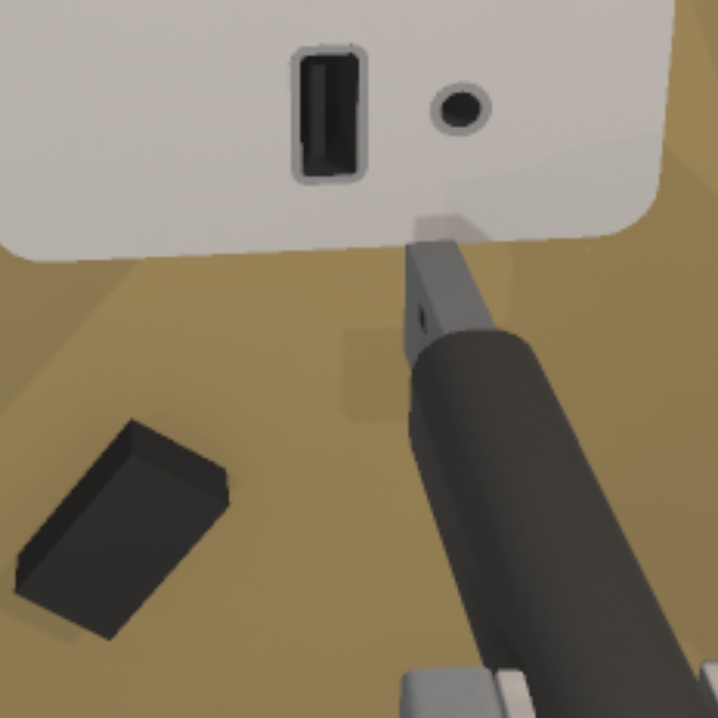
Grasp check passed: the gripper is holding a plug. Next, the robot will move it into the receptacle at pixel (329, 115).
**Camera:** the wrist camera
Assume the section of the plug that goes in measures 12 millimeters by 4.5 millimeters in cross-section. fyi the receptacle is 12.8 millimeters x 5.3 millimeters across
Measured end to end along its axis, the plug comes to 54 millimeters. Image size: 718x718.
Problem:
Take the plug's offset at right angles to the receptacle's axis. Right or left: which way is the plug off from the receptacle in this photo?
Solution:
It's off to the right.
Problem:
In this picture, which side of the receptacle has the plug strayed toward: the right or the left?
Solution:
It has strayed toward the right.
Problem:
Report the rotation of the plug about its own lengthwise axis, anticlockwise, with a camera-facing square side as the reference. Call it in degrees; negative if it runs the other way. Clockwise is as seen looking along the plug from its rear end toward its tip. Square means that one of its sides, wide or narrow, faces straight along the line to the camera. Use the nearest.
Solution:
-20
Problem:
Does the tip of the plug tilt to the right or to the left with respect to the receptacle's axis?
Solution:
left
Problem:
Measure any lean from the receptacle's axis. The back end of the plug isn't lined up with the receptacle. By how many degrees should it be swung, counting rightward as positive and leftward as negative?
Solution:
-2°
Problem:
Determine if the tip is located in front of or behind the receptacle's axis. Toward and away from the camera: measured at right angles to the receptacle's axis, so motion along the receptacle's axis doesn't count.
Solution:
behind
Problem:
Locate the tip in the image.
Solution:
(428, 295)
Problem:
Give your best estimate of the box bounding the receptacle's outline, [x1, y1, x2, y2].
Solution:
[299, 52, 358, 177]
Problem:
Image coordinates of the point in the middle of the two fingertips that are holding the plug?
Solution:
(601, 709)
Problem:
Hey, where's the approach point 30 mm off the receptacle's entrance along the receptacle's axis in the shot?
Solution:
(403, 355)
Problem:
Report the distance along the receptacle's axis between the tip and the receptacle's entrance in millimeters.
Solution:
6.6 mm
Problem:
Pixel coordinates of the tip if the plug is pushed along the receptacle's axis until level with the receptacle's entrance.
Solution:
(411, 248)
